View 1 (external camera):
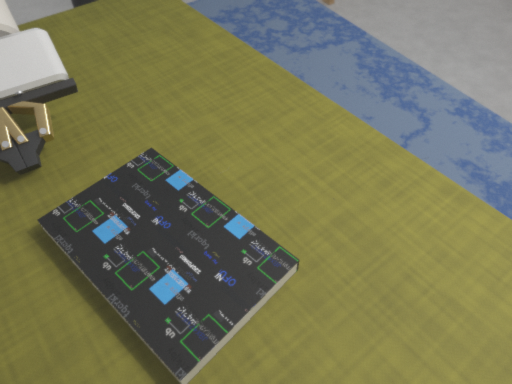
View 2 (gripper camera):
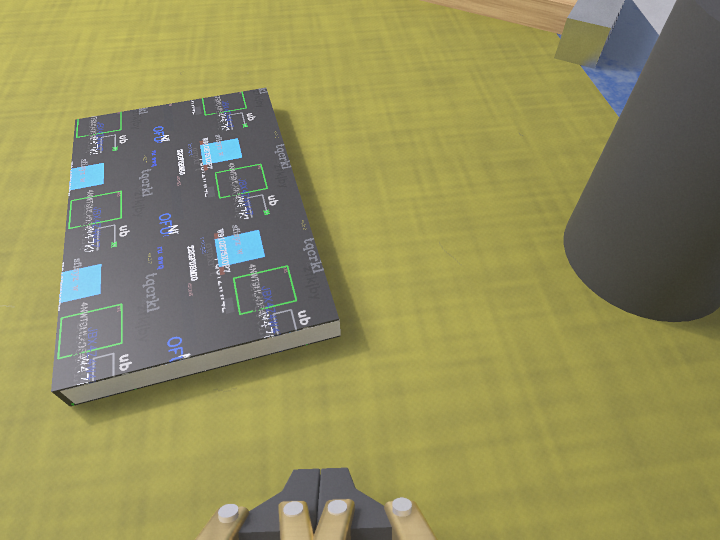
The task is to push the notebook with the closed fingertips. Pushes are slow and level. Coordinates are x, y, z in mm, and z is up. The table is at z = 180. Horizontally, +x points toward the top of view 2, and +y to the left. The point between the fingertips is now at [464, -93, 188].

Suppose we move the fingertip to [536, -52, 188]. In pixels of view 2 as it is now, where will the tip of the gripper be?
[218, 283]

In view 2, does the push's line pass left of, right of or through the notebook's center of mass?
Through it

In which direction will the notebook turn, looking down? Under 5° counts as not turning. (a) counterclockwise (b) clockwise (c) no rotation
c
